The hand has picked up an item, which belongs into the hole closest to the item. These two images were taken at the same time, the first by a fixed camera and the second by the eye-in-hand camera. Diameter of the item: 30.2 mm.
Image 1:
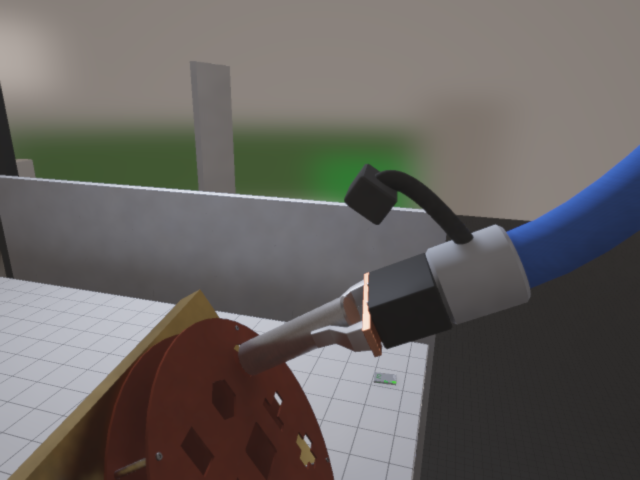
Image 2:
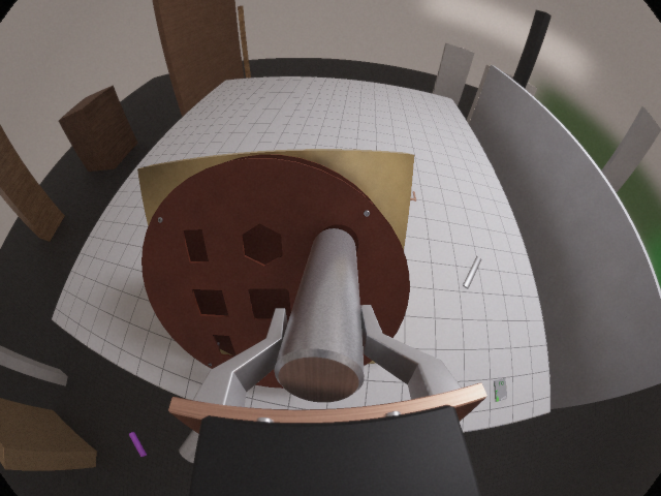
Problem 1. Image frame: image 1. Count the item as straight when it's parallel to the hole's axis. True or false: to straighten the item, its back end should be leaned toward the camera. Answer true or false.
false
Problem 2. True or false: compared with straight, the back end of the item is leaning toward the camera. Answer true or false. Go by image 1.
true
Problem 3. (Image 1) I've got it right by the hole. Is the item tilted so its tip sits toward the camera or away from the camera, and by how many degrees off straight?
Tip away from the camera, 6.6°
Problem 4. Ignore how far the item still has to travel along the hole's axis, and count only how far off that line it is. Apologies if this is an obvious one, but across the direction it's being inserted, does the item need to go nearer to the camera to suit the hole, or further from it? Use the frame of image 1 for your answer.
further
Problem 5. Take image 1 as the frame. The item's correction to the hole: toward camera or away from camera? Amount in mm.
Away from camera, 2.6 mm.
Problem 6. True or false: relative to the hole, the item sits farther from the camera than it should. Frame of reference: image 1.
False
